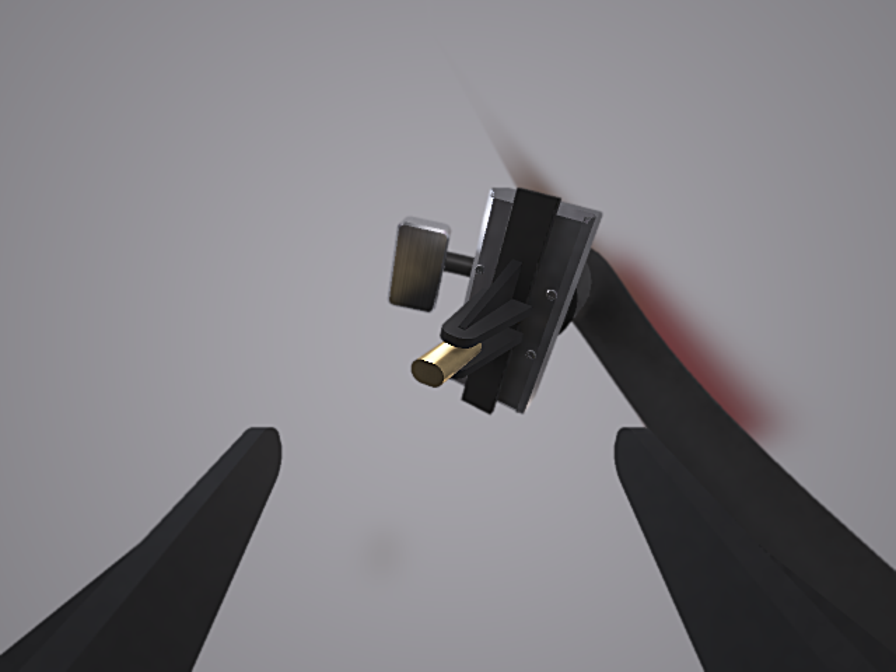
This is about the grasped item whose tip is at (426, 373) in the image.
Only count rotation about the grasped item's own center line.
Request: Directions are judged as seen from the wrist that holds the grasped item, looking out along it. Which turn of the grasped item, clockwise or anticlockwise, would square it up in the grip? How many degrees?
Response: 7 degrees anticlockwise

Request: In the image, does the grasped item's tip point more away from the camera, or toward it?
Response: Toward

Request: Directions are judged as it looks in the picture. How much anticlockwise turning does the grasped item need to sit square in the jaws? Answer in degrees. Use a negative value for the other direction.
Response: -7
